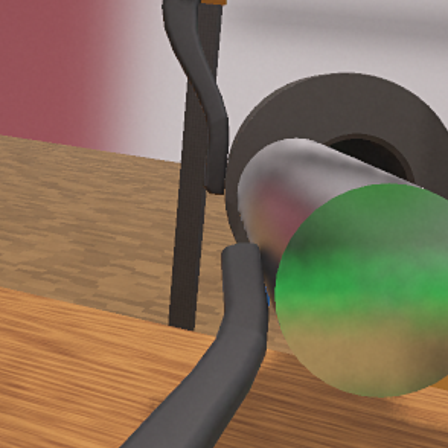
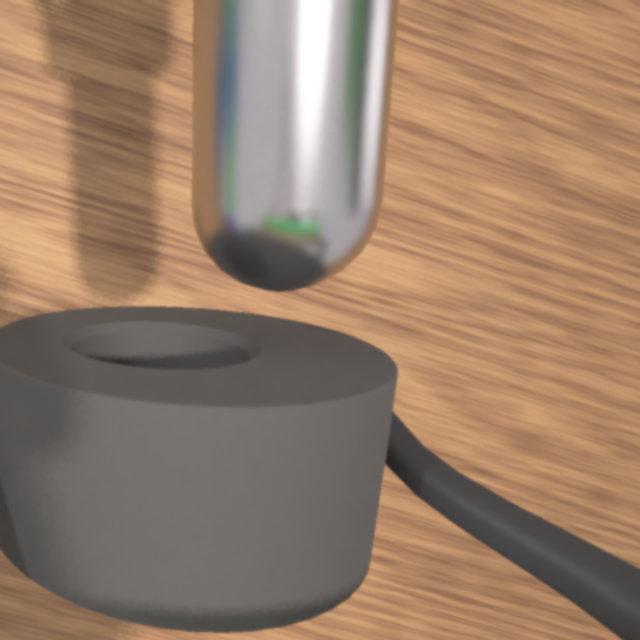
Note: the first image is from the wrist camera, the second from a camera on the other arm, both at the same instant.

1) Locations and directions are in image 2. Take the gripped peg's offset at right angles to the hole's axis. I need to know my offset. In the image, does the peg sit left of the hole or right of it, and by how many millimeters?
Right of it, 20.6 mm
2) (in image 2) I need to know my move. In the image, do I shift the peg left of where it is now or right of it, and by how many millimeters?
Left of it, 20.6 mm
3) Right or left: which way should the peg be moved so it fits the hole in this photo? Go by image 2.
left
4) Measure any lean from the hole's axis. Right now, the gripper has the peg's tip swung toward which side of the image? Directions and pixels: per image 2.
Right
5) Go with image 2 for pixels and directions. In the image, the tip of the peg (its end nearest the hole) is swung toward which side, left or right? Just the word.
right
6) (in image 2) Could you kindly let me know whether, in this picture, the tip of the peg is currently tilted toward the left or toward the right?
The tip is tilted toward the right.
